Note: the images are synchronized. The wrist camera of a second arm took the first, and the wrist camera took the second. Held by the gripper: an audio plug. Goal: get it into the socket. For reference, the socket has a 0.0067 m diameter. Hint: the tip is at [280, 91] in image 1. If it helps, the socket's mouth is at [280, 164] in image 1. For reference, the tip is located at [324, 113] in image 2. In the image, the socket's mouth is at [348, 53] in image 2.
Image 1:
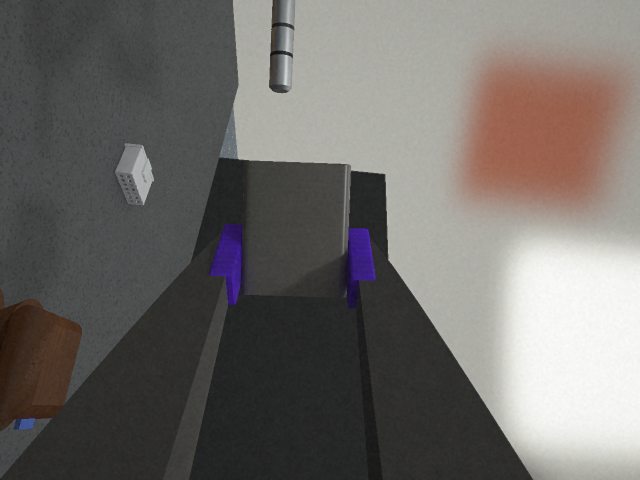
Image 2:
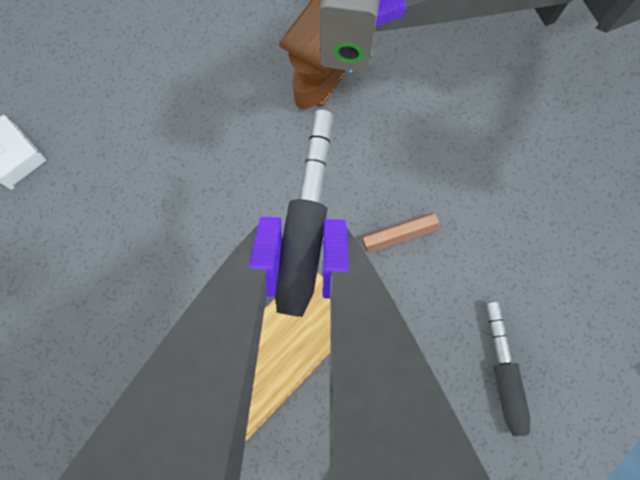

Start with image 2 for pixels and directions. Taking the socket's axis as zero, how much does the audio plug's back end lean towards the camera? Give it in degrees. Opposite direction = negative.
1
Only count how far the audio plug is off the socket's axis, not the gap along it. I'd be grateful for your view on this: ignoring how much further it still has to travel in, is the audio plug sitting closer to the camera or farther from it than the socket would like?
farther
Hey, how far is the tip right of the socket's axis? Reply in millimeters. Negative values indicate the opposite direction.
-4.3
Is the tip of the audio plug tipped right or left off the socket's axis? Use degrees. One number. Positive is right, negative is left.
0
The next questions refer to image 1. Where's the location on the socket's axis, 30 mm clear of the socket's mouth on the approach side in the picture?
[283, 52]
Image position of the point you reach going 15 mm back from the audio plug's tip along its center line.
[282, 36]
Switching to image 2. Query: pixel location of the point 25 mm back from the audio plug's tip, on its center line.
[310, 189]
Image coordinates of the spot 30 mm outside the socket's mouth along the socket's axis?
[334, 140]
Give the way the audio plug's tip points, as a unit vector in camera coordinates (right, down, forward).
[0.15, -0.96, 0.24]
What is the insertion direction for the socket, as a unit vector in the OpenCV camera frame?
[0.16, -0.96, 0.23]
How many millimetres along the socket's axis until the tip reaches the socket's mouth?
21.0 mm
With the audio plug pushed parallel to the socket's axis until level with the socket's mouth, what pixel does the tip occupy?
[334, 53]
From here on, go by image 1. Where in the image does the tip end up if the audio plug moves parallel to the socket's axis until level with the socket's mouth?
[277, 166]
